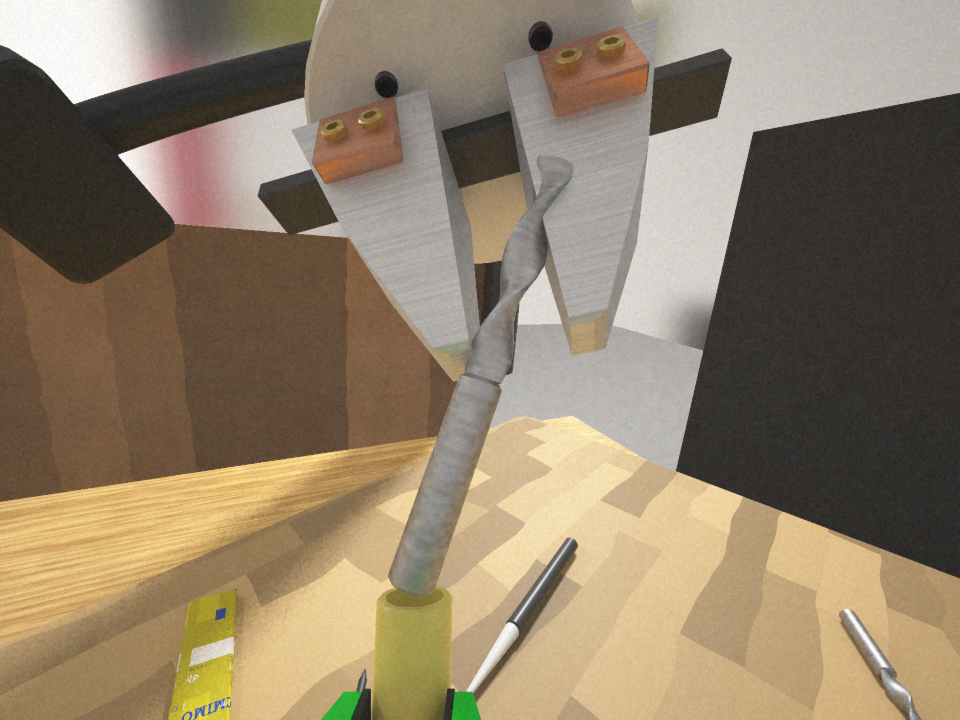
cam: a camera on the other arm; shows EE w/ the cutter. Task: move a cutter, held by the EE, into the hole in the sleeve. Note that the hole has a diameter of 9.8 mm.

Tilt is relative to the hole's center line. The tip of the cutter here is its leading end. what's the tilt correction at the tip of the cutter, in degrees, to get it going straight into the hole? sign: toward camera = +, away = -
+5°
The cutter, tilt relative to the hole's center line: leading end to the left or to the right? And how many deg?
left, 19°
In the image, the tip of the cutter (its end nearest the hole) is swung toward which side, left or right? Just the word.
left
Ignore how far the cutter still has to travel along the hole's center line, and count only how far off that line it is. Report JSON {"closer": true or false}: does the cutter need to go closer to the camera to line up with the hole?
{"closer": false}
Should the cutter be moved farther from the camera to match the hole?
Yes
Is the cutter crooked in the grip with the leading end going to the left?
yes
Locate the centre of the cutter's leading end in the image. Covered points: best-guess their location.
(409, 586)
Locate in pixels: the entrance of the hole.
(415, 595)
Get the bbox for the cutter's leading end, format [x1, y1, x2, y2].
[391, 576, 428, 597]
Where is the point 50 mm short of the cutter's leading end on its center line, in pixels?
(511, 293)
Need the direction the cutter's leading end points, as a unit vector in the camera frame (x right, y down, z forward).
[-0.33, 0.93, -0.15]
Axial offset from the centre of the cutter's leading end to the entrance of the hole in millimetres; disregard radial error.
3.8 mm
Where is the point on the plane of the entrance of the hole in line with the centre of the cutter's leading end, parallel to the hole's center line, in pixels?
(408, 613)
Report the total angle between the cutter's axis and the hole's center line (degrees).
19°
